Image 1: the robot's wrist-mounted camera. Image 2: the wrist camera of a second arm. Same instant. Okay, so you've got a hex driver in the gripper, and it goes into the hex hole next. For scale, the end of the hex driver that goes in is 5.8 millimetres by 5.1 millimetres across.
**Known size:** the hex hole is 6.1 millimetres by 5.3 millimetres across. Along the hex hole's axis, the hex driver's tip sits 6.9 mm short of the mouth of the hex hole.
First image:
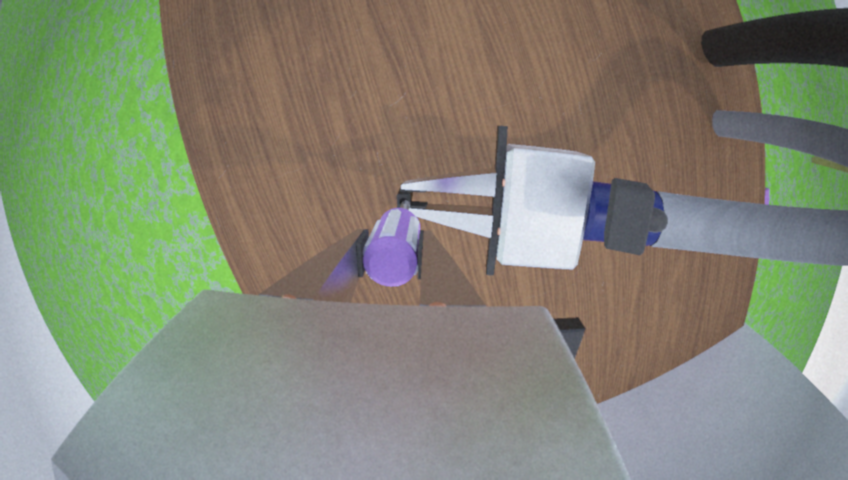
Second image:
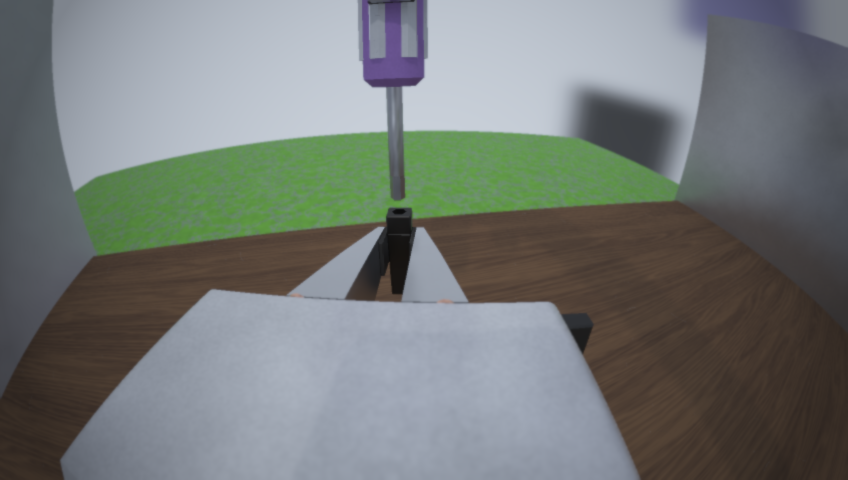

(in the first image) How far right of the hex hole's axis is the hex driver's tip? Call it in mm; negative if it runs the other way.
2
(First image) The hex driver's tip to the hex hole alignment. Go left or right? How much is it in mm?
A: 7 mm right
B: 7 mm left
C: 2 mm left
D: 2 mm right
C
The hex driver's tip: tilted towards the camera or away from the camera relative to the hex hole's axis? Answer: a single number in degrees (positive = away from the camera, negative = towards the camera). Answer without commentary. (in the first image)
0.0
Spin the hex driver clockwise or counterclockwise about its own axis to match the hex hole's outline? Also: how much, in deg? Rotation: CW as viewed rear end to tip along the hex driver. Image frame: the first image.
Hard to tell from this view: somewhere between 14.0° clockwise and 14.0° counterclockwise. I'd look again from closer, or from another side.
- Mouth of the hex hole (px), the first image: [403, 201]
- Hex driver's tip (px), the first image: [405, 204]
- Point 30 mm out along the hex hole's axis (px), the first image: [399, 214]
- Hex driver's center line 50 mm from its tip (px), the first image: [398, 230]
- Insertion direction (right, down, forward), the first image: [0.02, -0.37, 0.93]
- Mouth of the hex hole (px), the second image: [399, 211]
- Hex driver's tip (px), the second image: [398, 198]
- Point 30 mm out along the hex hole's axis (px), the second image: [396, 139]
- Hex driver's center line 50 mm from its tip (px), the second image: [393, 68]
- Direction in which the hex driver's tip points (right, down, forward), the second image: [0.01, 0.86, 0.50]
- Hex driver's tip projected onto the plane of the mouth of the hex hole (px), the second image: [398, 213]
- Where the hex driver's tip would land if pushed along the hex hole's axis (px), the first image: [406, 201]
